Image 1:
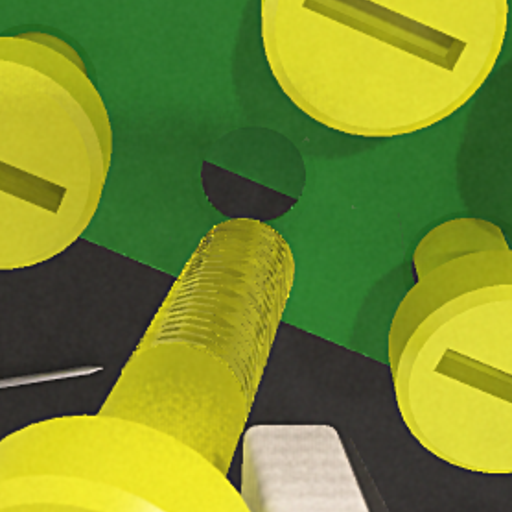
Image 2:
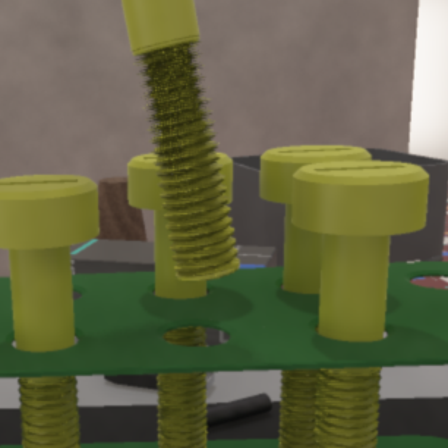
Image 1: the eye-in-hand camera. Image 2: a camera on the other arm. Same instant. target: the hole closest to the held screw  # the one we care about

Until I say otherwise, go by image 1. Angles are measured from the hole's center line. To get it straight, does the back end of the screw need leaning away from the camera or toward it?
Away from the camera

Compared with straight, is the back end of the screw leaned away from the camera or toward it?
Toward the camera

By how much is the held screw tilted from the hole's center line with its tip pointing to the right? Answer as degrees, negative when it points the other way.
8

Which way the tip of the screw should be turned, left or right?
It should be turned to the left.

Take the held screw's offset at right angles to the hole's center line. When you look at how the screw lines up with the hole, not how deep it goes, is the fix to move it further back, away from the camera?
No

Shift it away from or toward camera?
Toward

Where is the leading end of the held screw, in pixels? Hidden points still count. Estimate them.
(244, 265)

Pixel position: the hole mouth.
(253, 178)

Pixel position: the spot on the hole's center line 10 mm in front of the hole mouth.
(253, 200)

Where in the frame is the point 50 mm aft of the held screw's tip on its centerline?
(185, 393)

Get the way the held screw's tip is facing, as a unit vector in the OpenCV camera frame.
[0.24, -0.31, 0.92]

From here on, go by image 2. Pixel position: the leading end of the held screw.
(208, 272)

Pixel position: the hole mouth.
(196, 332)

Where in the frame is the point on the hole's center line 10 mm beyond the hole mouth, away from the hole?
(195, 294)

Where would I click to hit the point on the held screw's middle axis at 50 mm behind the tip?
(168, 60)

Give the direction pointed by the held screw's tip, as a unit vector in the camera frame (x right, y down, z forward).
[0.22, 0.95, 0.21]

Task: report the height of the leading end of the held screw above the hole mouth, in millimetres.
18 mm

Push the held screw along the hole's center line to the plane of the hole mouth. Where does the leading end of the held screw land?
(208, 342)

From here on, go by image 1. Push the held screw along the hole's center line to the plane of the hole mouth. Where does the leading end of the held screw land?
(245, 221)
